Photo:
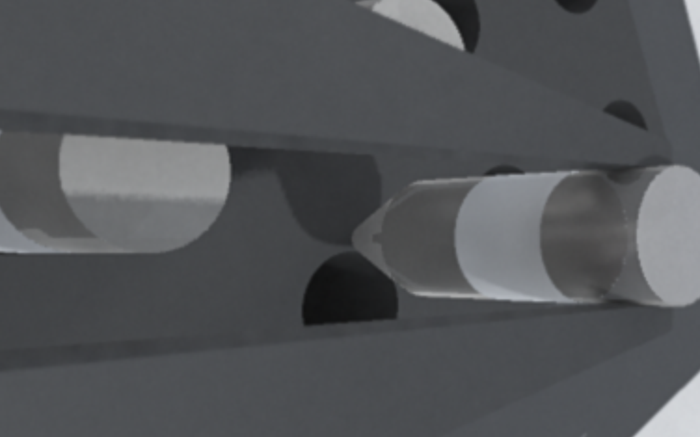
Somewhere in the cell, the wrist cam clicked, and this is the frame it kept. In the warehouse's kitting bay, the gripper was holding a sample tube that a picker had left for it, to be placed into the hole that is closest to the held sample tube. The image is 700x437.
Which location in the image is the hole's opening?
(352, 307)

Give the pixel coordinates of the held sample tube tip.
(363, 238)

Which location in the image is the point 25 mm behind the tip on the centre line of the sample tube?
(477, 237)

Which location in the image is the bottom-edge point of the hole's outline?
(349, 364)

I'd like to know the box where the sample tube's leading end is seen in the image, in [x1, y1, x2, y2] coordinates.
[352, 225, 374, 252]

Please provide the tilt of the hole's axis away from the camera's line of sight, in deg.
36°

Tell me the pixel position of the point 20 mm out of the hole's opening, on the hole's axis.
(440, 312)

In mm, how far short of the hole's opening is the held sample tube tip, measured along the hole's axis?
2.1 mm

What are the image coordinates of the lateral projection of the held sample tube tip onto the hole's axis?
(360, 308)

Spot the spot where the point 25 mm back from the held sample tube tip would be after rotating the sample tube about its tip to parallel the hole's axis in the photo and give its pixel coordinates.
(477, 238)

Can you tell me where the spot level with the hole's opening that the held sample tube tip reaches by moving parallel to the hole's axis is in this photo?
(354, 238)

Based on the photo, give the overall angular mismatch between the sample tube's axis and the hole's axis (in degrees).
0°
